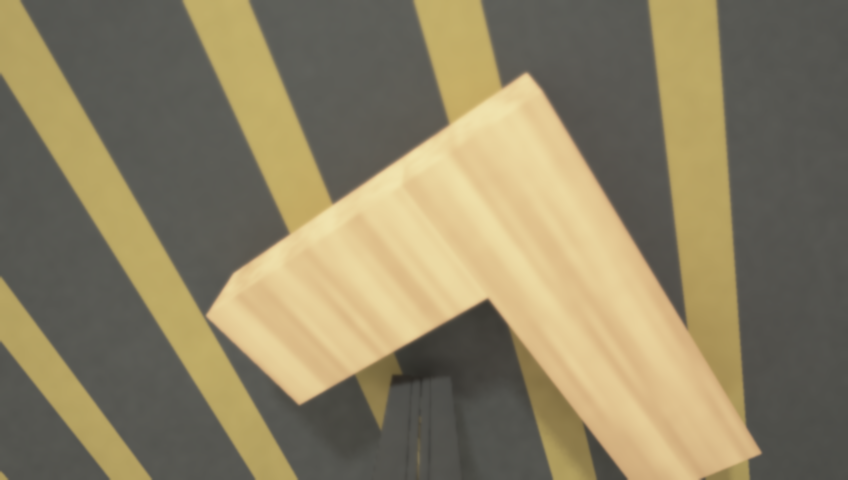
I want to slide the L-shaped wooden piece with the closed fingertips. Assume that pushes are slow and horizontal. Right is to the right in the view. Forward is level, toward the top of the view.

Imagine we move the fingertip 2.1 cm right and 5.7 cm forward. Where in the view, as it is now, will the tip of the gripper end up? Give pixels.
[550, 135]

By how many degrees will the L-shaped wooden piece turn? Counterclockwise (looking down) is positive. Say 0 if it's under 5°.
-37
